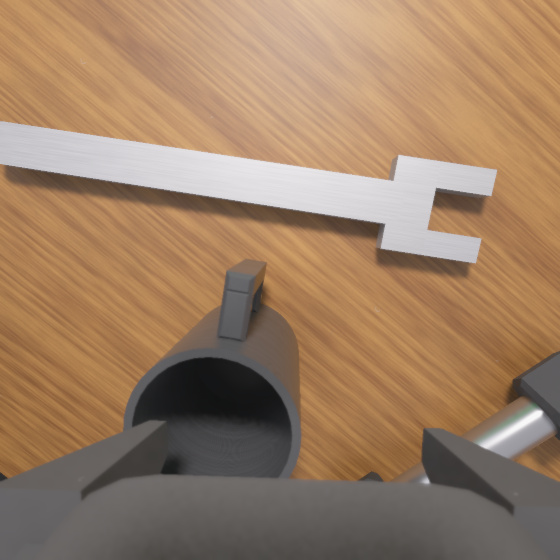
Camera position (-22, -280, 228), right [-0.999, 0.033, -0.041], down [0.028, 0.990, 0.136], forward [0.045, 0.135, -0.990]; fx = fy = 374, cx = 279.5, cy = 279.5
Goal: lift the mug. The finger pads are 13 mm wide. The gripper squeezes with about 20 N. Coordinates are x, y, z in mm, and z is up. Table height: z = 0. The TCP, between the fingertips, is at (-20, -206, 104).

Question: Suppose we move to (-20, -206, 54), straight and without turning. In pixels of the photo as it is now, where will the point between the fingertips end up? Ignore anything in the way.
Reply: (293, 382)

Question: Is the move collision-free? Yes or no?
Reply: No

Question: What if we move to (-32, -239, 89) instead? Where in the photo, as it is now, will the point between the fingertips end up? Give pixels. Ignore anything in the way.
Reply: (322, 337)

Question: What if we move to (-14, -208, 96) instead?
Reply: (277, 421)
